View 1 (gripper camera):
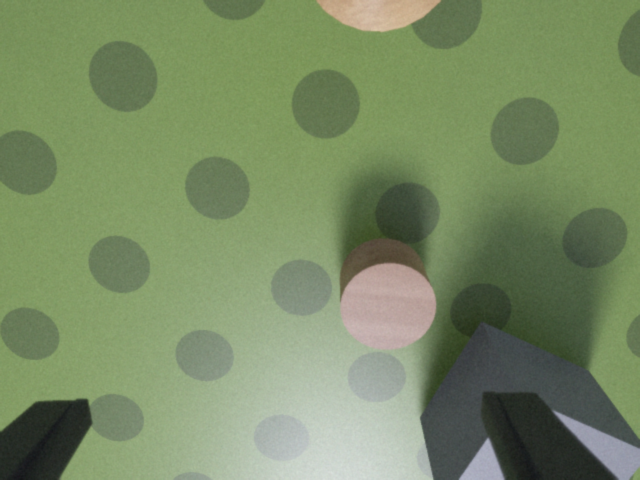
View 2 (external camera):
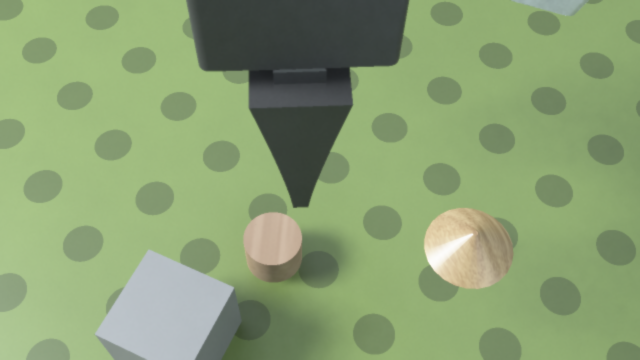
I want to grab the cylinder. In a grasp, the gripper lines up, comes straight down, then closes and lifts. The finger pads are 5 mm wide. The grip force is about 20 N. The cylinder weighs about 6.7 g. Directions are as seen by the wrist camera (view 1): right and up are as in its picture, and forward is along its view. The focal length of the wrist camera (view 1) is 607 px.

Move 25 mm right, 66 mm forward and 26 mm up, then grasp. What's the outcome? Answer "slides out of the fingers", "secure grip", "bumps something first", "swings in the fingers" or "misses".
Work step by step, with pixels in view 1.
Open fingertips: (265, 254) and (506, 248)
Their height above the table: 12 mm
Way in: clear.
The fingers overlap it by 8 mm from their tips.
They meet a corner or a slope.
That's too steep for friction to hold.
Answer: slides out of the fingers

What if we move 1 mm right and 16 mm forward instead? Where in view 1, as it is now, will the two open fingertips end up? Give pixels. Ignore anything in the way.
(123, 388) and (463, 382)

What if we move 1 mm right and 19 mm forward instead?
(131, 384) and (461, 378)

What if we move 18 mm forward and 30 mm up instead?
(123, 239) and (457, 230)
